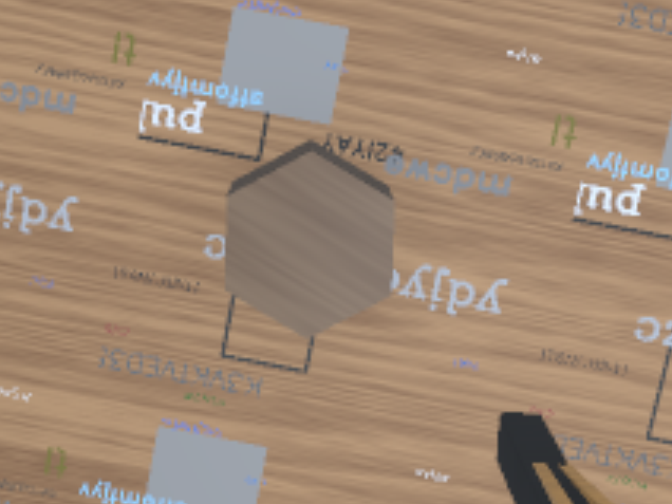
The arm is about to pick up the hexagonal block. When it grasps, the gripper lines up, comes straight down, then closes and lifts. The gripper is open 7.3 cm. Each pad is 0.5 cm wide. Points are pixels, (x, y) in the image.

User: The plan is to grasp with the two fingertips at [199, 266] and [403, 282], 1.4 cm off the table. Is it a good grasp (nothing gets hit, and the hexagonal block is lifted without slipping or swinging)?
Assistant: Yes
